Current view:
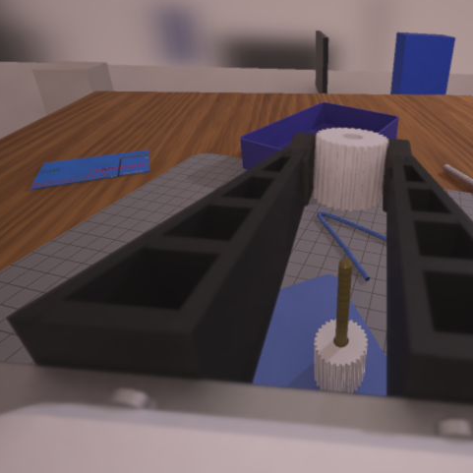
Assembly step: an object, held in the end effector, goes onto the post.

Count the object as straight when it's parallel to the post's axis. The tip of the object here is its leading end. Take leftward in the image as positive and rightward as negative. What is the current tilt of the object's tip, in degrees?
2°

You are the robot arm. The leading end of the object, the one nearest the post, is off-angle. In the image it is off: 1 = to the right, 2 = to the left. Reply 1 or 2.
2

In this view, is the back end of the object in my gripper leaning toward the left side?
No

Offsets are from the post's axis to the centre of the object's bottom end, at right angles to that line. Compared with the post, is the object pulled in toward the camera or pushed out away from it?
Pulled in

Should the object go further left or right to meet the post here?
right

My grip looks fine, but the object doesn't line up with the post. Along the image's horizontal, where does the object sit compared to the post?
To the left of it.

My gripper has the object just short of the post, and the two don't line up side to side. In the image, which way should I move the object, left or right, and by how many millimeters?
Right, 1 mm

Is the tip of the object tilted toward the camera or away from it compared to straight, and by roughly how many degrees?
Toward the camera, 6°

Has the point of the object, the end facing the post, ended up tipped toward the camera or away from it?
Toward the camera

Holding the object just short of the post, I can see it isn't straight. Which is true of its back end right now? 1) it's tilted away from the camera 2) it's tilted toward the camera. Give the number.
1
